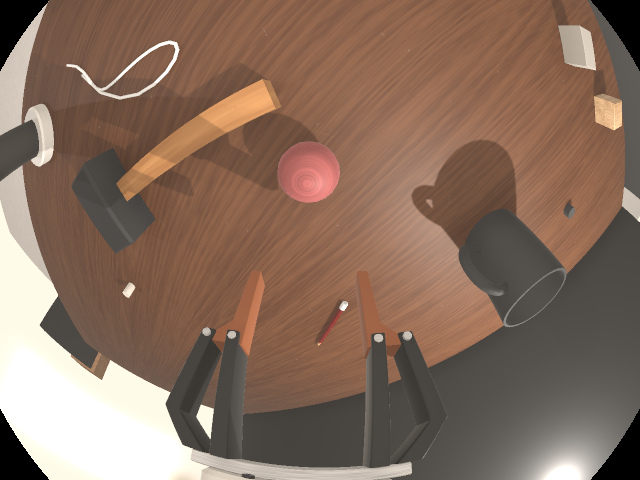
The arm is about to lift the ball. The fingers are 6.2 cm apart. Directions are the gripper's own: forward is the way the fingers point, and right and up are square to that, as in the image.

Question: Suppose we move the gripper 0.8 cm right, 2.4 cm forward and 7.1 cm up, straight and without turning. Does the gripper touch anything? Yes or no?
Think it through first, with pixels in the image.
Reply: Path of the gripper's tip: (308, 279) to (320, 159)
Height above the table: 7.0 cm to 4.6 cm
Nothing is in the way.
Answer: No

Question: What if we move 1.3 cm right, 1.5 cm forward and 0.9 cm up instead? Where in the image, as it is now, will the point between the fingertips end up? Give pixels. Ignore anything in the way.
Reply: (329, 254)

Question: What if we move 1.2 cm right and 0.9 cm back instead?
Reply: (327, 290)
